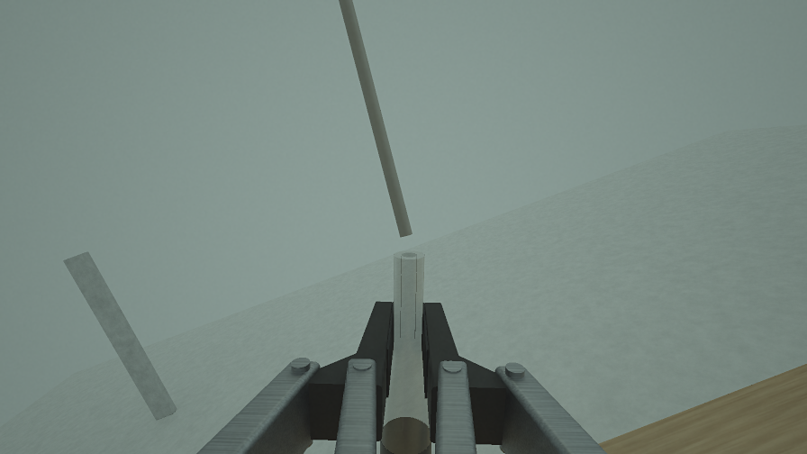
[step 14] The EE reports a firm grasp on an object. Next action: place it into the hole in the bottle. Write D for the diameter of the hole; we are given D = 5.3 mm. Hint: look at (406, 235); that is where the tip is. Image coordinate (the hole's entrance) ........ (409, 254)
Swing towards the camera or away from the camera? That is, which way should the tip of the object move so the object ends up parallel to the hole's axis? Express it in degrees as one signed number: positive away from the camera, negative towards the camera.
8
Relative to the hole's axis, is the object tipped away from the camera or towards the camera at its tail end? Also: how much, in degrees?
8° away
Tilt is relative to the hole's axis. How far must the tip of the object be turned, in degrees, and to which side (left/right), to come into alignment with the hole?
15 degrees, left
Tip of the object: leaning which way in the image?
Right
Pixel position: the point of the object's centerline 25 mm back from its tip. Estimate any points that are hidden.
(387, 162)
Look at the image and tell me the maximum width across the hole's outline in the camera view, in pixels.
16
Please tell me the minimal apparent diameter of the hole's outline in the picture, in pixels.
4
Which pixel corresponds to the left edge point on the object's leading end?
(400, 237)
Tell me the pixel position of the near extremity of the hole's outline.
(409, 257)
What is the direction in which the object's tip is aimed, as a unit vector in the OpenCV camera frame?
[0.25, 0.97, 0.07]
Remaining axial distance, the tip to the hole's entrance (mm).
6 mm
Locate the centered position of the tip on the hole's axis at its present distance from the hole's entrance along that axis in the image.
(409, 236)
